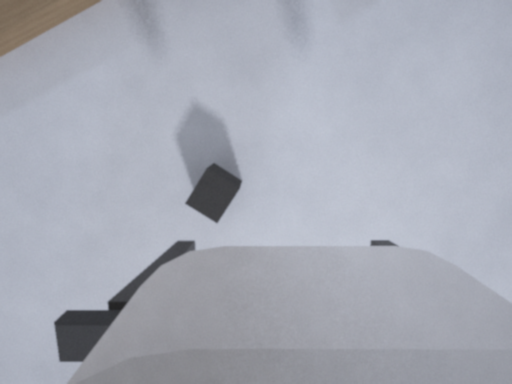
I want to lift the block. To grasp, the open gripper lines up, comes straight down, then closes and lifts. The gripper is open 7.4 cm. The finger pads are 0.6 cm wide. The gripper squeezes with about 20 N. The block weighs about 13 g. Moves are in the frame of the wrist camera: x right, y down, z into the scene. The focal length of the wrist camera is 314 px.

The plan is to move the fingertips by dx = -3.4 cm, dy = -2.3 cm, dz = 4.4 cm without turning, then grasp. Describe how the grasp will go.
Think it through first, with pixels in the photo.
Open fingertips: [149, 191] and [280, 190]
Their height above the table: 2.4 cm
Way in: clear.
The fingers overlap it by 0.4 cm from their tips.
Width at the pads: 2.8 cm
Once gripped, the pads press on it about 10° from head-on.
Weight: about 13 g
Center of mass: [215, 191], 0.3 cm horizontally from the middle of where it's gripped
The pads can hold that.
Answer: It's held firmly, and lifts cleanly.
